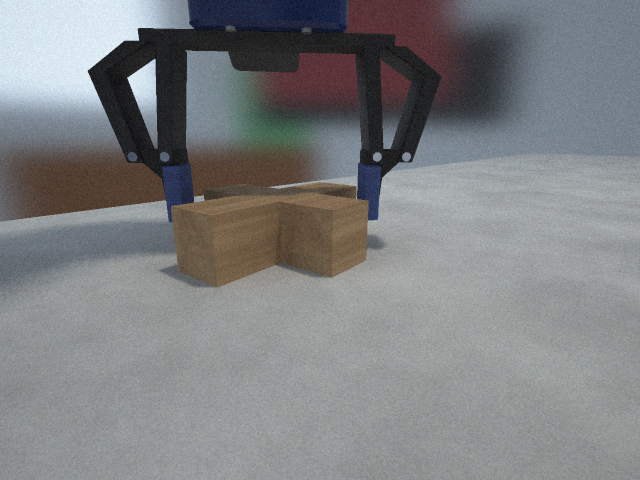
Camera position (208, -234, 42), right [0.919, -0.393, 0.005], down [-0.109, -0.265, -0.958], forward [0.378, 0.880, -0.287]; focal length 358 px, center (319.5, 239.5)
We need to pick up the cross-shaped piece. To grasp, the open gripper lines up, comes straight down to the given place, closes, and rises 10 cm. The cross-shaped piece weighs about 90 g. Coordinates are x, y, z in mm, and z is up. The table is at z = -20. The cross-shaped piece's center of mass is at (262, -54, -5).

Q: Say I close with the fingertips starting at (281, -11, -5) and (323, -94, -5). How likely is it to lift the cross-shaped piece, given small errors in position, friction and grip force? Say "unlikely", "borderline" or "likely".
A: likely
